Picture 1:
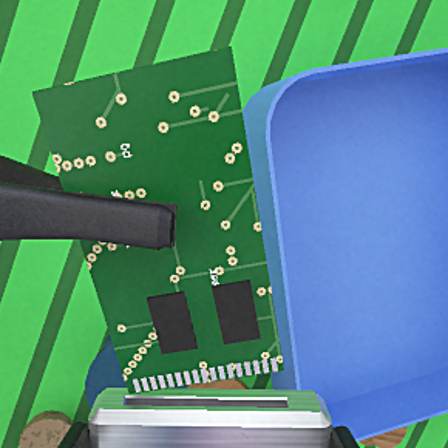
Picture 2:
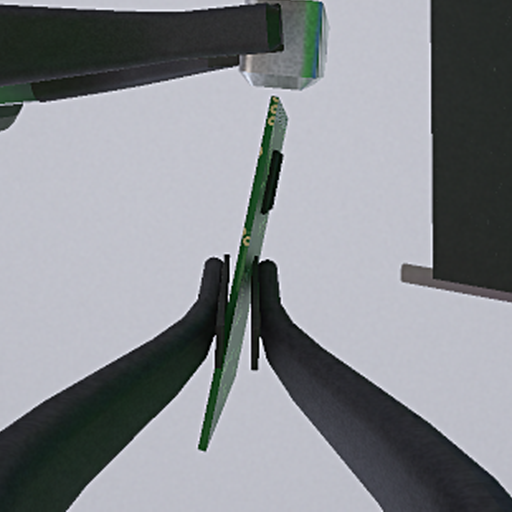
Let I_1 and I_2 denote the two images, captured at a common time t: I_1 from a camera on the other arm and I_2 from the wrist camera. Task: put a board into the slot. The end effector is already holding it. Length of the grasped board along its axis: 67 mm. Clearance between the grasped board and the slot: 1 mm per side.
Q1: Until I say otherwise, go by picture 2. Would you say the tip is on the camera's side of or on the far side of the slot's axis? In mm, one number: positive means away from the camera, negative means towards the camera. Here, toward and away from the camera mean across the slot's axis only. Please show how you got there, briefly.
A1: Picture 2: tip at (281, 108), slot at (283, 84)
Picture 1: tip at (205, 381), slot at (205, 401)
Let g be the gap along the axis, d the offset away from picture 2's camera, and s the offset to the right in picture 2
s ≈ -0.1 mm
In picture 2 it looks 5.5 mm out along the axis: 1.0 g - 0.03 d = 5.5
In picture 1 it looks -0.1 mm across the axis (right is positive): 0.99 d + 0.12 s = -0.1
Solving: g = 5.5 mm, d = -0.1 mm
Final answer: -0.1
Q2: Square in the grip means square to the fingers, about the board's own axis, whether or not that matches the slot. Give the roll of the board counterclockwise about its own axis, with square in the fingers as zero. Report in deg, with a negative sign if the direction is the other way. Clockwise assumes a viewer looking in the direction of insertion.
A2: +8
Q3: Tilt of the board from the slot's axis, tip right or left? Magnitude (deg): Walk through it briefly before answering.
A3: Tip at (281, 108)
50 mm back along its center line: (236, 327)
If it were straight, that would be at (261, 315)
The difference has a component of 23.2 px left
At about 4.35 px/mm, that's 23.2 / 4.35 = 5.3 mm
Its tail end leans asin(5.3 / 50) = 6° that way, so its tip points right
Final answer: 6 deg right
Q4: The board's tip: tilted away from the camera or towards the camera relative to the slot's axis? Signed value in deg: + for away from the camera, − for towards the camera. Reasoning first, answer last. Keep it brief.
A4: Tip at (281, 108)
50 mm back along its center line: (236, 327)
If it were straight, that would be at (261, 315)
The difference has a component of 20.2 px towards the camera
At about 2.12 px/mm, that's 20.2 / 2.12 = 9.5 mm
Its tail end leans asin(9.5 / 50) = 11° that way, so its tip points away from the camera
Final answer: +11
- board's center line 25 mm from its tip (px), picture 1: (182, 284)
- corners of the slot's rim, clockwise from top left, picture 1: (125, 396), (286, 398), (288, 407), (123, 404)
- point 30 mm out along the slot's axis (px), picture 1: (206, 280)
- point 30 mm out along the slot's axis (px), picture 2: (271, 211)
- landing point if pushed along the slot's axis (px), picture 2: (283, 84)
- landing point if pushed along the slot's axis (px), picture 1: (205, 401)
